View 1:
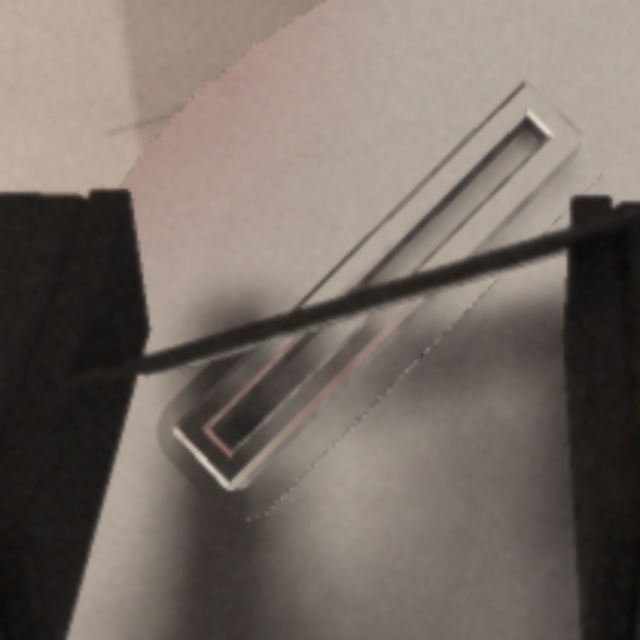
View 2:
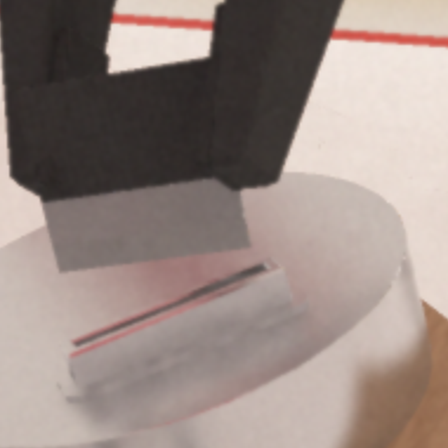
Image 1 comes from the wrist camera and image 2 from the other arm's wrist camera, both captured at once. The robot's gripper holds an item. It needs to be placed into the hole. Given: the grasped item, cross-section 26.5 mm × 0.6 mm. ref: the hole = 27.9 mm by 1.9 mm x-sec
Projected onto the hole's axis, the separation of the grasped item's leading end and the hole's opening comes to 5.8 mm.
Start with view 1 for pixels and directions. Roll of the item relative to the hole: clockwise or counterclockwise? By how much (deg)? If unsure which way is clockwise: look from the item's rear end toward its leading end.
clockwise, 29 degrees
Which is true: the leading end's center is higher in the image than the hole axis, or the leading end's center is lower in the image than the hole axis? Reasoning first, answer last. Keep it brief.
Leading end at [403, 298], hole at [381, 279]
Gap along the axis ≈ 5.8 mm
Pushed straight in, it lands at [409, 307]
Its miss has a component of 28.8 px down in the image
Scale that way ≈ 16.04 px/mm
Offset = 28.8 / 16.04 = 1.8 mm
=> lower
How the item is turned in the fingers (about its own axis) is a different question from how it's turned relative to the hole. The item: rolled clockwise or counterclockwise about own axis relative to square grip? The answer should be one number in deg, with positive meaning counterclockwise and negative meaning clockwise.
17
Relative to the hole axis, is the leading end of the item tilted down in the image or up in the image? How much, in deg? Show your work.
Leading end at [403, 298]
20 mm back along its center line: [366, 297]
If it were straight, that would be at [376, 254]
The difference has a component of 42.9 px down in the image
At about 21.86 px/mm, that's 42.9 / 21.86 = 2.0 mm
Its rear end leans asin(2.0 / 20) = 6° that way, so its leading end points up in the image
=> up, 6 degrees
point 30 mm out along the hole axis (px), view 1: [329, 200]
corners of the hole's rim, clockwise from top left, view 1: [208, 428], [526, 113], [548, 134], [230, 451]
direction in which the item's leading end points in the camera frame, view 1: [0.05, 0.12, 0.99]
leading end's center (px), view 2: [153, 259]
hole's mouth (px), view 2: [171, 304]
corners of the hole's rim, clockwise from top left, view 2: [72, 341], [263, 263], [268, 268], [76, 346]
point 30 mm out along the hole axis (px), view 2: [104, 94]
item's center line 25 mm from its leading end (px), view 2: [110, 76]
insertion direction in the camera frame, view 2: [0.28, 0.84, 0.48]
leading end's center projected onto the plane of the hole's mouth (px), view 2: [165, 297]
